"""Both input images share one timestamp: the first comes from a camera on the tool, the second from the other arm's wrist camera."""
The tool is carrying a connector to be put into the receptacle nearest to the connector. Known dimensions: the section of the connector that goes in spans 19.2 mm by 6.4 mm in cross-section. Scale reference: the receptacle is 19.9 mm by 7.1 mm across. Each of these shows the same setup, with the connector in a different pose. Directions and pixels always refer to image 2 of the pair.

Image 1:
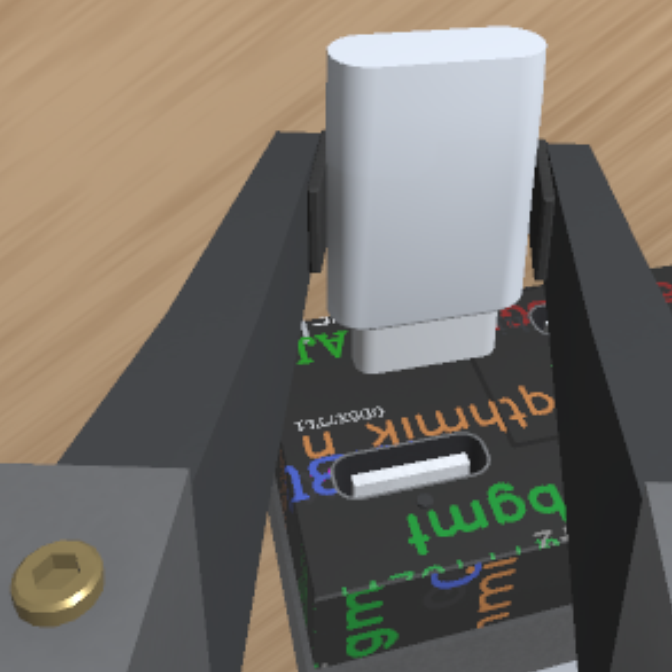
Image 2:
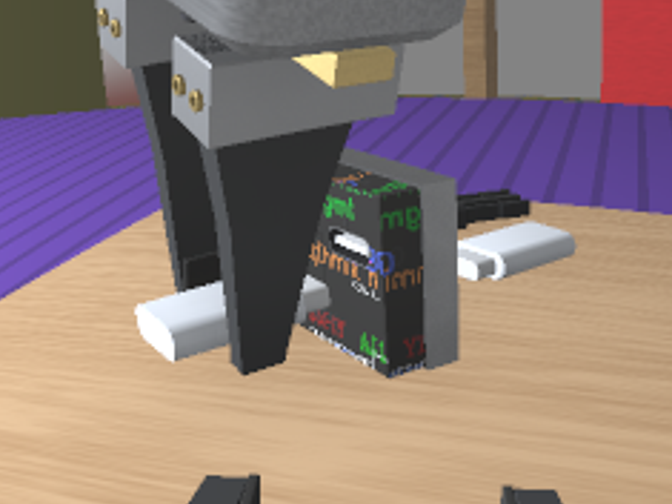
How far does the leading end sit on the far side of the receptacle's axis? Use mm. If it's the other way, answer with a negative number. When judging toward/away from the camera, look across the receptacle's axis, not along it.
7.5
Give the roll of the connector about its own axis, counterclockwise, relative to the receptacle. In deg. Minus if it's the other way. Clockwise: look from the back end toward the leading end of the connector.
-1
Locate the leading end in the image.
(311, 287)

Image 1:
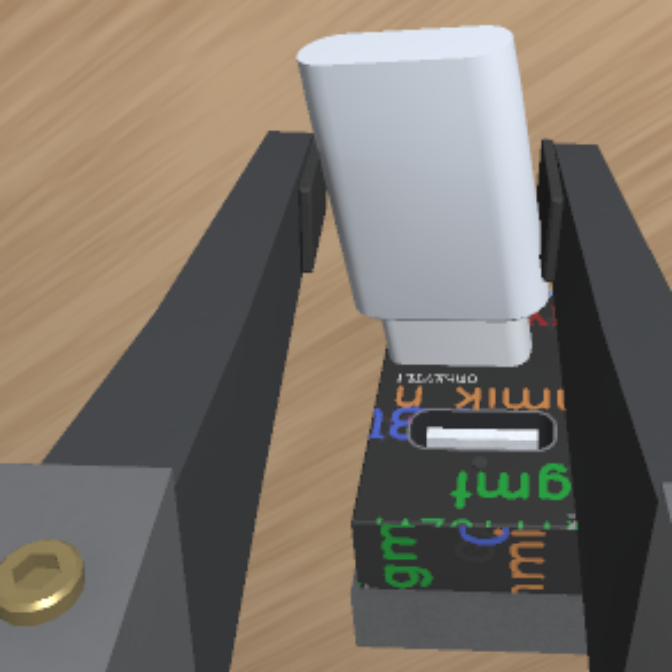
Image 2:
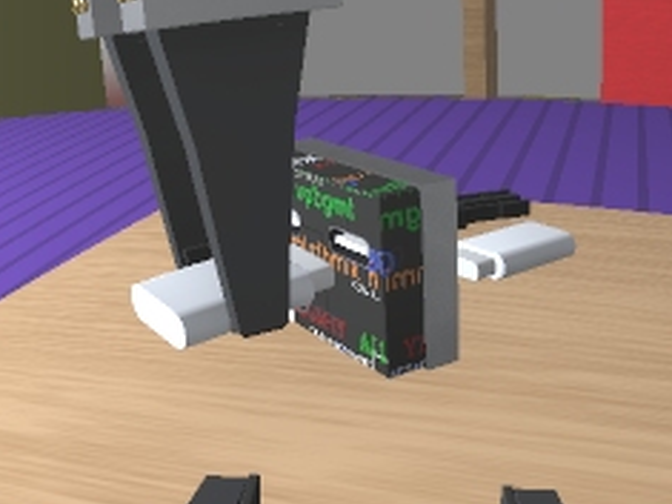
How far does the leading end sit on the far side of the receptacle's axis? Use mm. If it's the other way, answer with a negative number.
-2.1
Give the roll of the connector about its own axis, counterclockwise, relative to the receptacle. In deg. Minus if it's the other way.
-9
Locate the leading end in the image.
(311, 264)

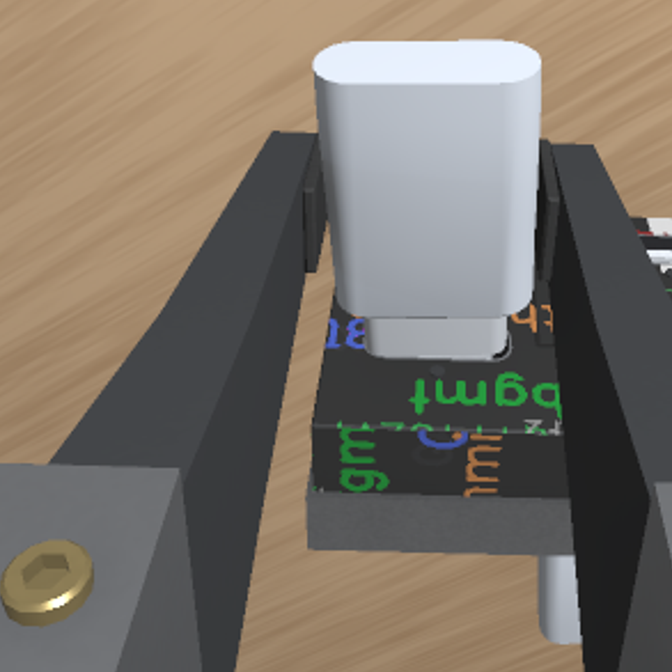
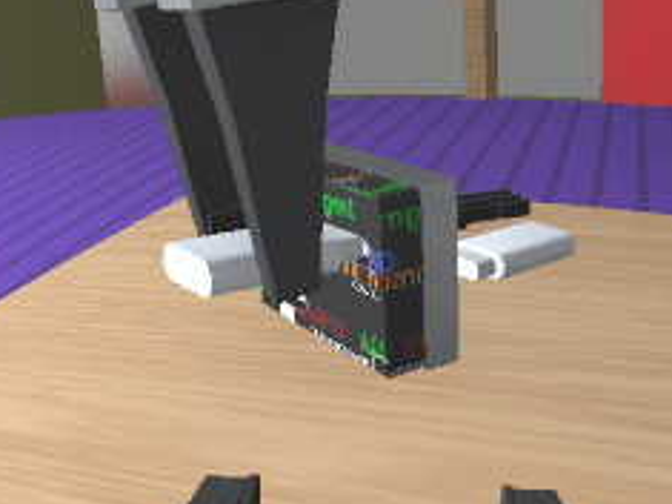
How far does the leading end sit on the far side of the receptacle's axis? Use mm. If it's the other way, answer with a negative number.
-1.0
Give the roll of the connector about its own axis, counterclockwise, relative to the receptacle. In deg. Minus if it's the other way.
0
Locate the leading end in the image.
(342, 240)
